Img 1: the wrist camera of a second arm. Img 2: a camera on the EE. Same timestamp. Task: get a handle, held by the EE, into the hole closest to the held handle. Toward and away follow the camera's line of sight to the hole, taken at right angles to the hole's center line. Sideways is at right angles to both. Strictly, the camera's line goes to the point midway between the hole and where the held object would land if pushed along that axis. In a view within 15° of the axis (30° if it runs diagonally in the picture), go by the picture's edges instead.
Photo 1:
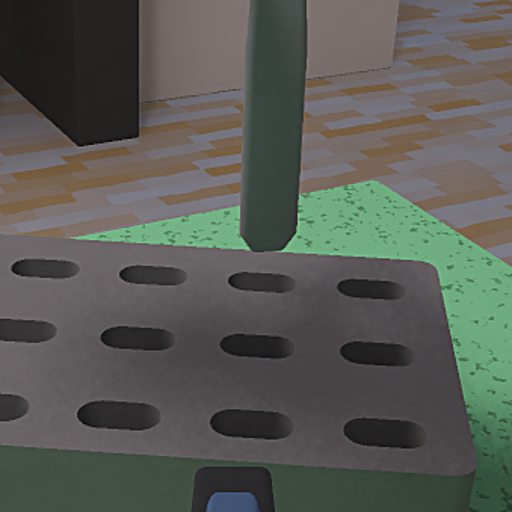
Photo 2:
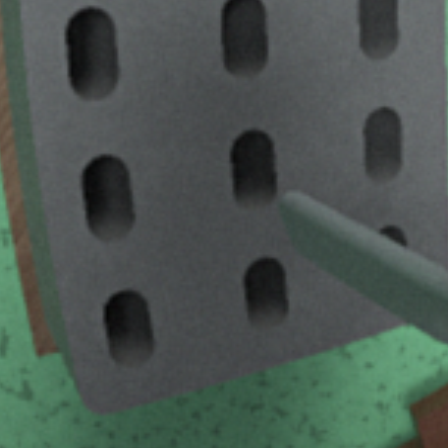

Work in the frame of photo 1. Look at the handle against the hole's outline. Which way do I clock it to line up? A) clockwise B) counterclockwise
A
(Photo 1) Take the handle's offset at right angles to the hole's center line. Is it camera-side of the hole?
Yes.
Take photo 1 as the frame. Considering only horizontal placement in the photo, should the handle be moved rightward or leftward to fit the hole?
It should be moved leftward.
